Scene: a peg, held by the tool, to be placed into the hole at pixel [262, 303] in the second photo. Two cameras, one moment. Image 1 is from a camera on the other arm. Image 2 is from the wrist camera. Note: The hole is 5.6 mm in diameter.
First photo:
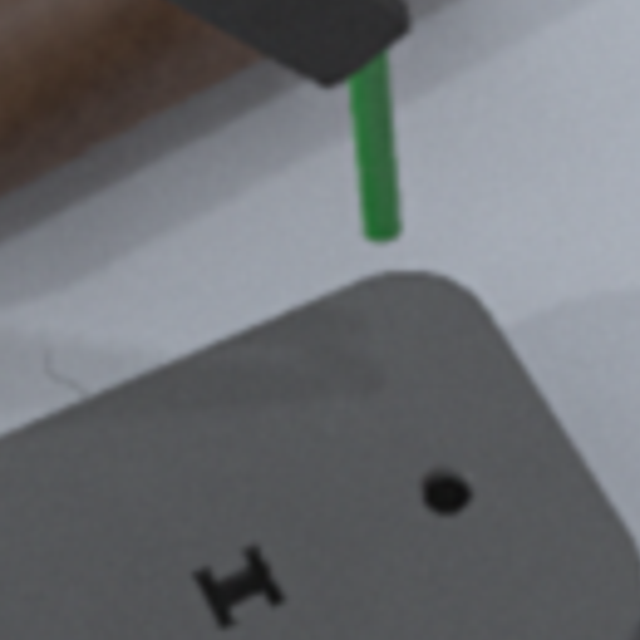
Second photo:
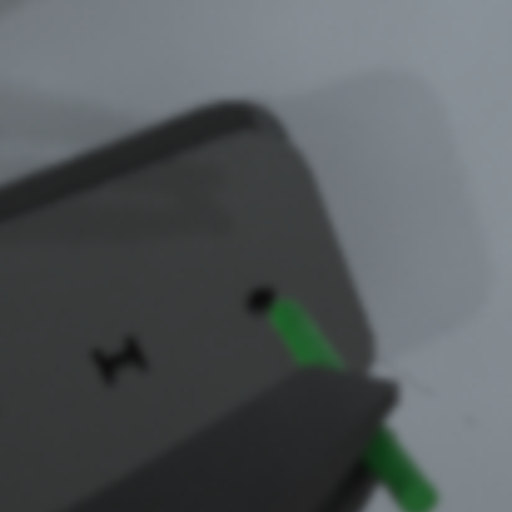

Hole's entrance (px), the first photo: (447, 490)
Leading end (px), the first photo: (382, 228)
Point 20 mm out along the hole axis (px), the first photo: (441, 391)
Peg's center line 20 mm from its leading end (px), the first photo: (370, 91)
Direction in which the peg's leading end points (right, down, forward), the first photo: [0.04, 0.76, 0.65]
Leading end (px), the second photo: (286, 314)
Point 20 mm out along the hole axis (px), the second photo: (296, 369)
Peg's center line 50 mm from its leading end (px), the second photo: (414, 494)
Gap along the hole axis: 28.5 mm
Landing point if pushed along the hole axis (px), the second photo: (238, 221)
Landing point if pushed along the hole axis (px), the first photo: (394, 376)
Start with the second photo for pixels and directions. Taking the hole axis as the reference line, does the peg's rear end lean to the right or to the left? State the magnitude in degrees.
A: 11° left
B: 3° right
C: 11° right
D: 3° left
B
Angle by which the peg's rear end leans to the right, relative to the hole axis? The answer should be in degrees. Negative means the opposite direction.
3
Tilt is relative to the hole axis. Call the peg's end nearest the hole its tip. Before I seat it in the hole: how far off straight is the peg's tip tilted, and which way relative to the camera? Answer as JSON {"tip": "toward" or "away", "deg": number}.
{"tip": "away", "deg": 7}
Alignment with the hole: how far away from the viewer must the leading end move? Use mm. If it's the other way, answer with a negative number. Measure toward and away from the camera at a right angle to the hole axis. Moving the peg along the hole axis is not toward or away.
16.2
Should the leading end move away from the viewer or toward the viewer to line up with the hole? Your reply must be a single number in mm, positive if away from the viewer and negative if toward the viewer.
16.2
